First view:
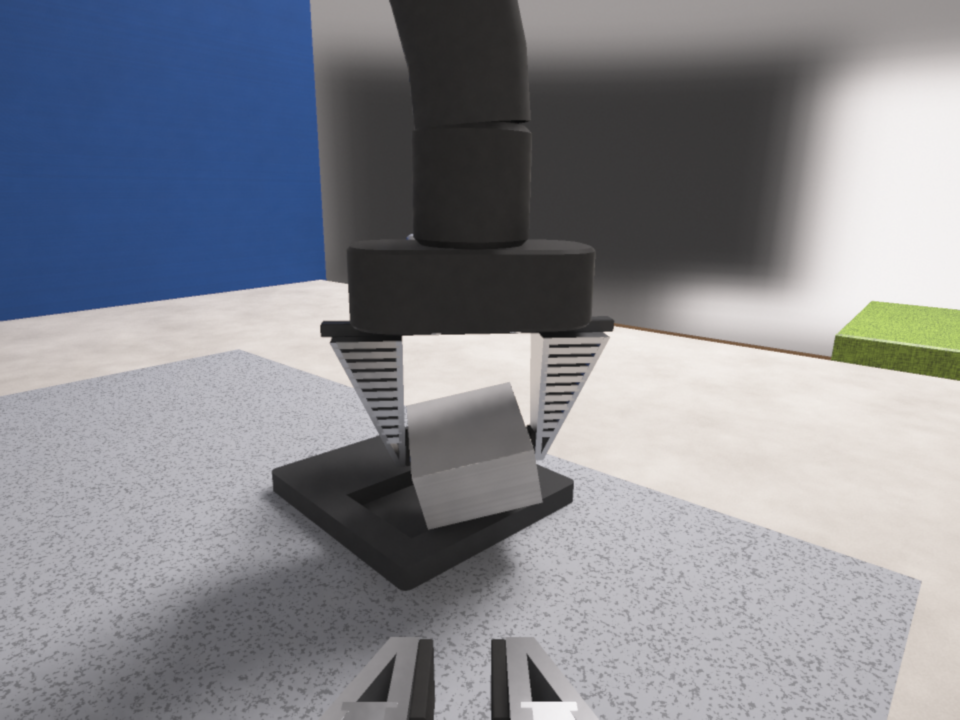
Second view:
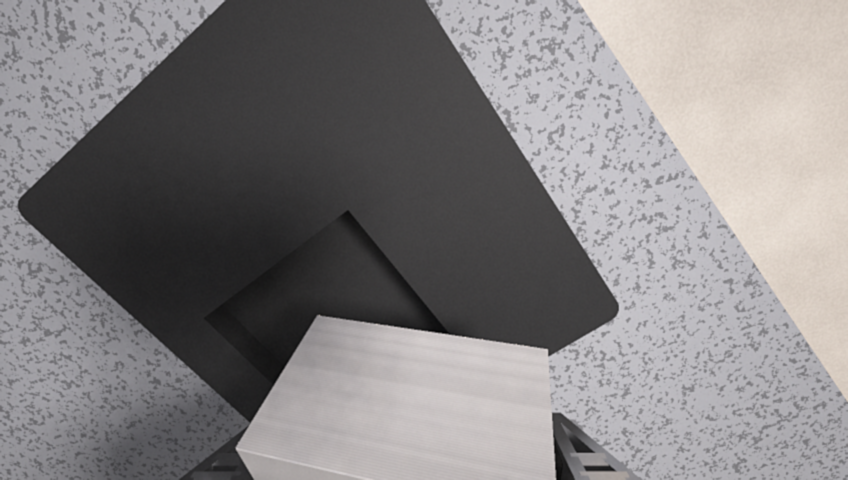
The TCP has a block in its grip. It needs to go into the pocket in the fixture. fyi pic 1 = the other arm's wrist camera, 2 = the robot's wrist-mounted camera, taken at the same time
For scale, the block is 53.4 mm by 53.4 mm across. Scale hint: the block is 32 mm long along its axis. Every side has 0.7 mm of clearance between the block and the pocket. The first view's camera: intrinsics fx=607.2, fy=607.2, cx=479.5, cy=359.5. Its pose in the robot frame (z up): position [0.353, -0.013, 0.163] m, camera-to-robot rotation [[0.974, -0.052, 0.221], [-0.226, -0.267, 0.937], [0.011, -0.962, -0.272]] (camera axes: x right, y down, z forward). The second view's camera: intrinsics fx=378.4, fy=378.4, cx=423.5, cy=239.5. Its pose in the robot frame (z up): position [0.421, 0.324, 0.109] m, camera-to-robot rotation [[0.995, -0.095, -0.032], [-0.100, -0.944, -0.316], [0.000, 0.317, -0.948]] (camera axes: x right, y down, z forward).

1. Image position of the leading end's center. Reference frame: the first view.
[477, 476]
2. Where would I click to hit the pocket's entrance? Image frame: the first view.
[421, 496]
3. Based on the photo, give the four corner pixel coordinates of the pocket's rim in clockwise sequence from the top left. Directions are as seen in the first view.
[345, 494], [429, 463], [497, 498], [411, 538]
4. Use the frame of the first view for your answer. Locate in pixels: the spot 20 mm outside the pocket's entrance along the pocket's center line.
[420, 460]
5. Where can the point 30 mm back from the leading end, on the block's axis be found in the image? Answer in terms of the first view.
[466, 429]
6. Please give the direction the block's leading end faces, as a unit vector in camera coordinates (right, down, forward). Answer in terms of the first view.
[0.17, 0.82, 0.54]
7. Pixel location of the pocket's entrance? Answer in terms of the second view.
[336, 335]
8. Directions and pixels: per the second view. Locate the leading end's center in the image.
[428, 399]
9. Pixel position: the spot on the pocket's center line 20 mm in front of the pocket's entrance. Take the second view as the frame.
[318, 380]
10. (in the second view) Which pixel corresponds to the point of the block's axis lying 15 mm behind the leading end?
[415, 456]
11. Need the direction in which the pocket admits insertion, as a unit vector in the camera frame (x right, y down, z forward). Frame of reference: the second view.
[0.00, -0.32, 0.95]
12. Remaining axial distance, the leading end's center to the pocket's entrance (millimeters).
14.9 mm
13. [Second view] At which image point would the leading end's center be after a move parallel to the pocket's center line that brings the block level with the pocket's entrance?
[427, 364]
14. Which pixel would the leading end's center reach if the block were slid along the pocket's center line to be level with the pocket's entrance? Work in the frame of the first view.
[476, 503]
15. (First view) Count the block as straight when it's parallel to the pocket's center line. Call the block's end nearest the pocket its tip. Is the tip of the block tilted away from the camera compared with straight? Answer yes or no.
yes
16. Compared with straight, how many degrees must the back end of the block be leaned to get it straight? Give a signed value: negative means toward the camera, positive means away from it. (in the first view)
+17°
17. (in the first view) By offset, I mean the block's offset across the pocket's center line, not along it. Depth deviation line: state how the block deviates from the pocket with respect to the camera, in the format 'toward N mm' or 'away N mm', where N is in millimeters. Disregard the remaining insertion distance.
toward 8.1 mm
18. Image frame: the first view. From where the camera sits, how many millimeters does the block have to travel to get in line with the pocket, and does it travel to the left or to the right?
27.8 mm, to the left
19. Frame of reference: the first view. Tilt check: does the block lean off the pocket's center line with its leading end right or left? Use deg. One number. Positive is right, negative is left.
11
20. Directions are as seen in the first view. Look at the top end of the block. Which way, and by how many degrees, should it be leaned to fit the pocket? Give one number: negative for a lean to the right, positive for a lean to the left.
-11°
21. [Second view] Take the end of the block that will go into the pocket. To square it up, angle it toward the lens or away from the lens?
Away from the lens
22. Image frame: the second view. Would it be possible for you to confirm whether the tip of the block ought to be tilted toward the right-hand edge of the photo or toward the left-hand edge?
It ought to be tilted toward the left-hand edge.
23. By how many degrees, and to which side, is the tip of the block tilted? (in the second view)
9° to the right
